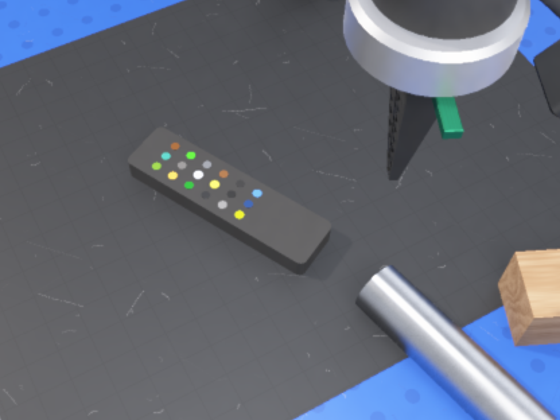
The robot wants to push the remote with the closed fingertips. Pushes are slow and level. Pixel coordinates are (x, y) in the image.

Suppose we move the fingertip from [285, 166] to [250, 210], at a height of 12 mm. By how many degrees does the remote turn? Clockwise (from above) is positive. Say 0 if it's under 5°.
17
